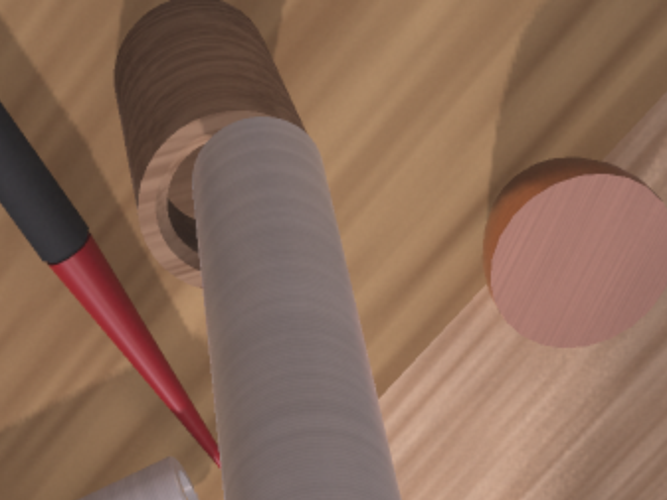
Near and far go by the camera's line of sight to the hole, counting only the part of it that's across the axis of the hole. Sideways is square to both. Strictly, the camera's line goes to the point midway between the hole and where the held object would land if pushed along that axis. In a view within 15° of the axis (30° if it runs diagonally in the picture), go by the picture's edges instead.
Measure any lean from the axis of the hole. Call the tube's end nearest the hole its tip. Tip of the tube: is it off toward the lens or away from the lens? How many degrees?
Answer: Toward the lens, 6°
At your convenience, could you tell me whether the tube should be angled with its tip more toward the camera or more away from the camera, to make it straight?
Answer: Away
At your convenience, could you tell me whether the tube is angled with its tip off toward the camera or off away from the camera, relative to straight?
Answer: Toward
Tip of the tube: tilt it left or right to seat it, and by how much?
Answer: Left by 5°
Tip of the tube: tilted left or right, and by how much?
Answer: Right by 5°
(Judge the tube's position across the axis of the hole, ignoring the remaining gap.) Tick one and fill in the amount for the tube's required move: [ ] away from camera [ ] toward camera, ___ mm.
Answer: Away from camera, 4 mm
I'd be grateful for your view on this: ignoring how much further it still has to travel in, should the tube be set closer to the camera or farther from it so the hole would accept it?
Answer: farther
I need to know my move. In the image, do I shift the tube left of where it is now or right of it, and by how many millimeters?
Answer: Left of it, 4 mm
